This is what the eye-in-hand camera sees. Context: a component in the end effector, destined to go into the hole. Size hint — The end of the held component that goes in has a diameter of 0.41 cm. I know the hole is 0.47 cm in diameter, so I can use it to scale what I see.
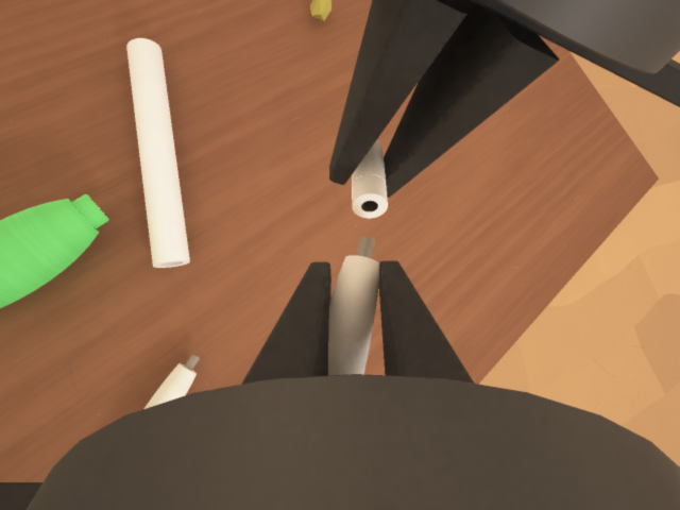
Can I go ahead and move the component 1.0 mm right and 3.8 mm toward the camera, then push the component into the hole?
No. Swing the component's rear end 14 degrees right and 17 degrees toward the camera, pivoting on its tip. Then make that move, and push it straight in.
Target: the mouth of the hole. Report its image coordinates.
(369, 206)
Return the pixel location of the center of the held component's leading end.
(367, 239)
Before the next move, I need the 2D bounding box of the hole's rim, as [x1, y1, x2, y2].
[361, 200, 378, 212]
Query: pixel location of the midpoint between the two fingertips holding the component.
(354, 271)
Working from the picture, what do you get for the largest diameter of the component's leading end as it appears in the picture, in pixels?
15 px
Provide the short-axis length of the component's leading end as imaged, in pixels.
5 px
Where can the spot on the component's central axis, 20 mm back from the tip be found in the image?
(351, 312)
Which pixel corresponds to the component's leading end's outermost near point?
(367, 236)
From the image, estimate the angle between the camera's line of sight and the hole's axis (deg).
47 degrees
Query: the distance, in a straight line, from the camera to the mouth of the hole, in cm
10.3 cm
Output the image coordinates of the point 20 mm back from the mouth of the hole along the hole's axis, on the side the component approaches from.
(373, 267)
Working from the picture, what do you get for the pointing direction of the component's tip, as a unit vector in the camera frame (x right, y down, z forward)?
[0.23, -0.92, 0.31]
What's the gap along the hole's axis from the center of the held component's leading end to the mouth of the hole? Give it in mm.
8.5 mm
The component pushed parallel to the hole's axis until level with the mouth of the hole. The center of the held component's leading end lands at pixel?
(366, 215)
